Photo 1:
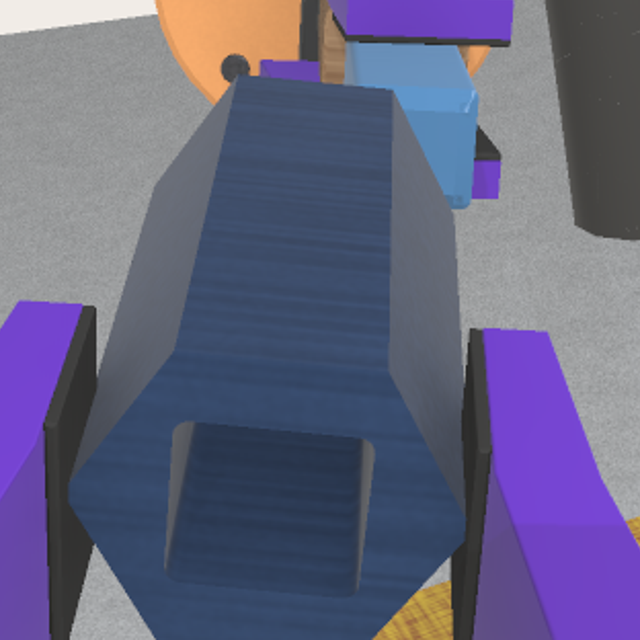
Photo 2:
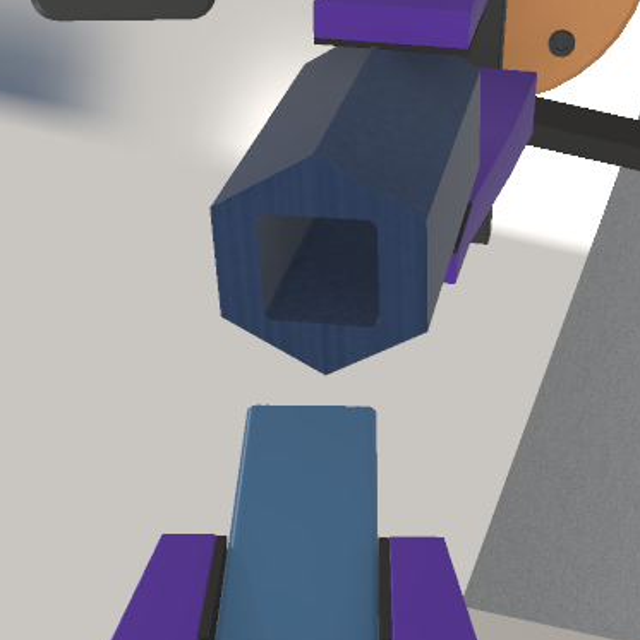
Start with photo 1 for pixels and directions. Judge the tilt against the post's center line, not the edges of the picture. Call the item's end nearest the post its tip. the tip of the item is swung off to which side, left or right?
right

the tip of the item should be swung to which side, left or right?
left

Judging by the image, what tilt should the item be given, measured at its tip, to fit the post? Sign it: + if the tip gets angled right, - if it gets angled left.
-3°

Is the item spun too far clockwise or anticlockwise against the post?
clockwise

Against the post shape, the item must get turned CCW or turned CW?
CCW

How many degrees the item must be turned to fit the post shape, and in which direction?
2° counterclockwise

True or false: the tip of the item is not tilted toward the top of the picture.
False

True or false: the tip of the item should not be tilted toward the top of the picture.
True

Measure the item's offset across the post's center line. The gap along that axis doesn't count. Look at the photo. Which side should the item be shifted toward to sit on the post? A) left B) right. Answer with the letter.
B

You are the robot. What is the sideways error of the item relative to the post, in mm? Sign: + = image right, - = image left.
-11 mm
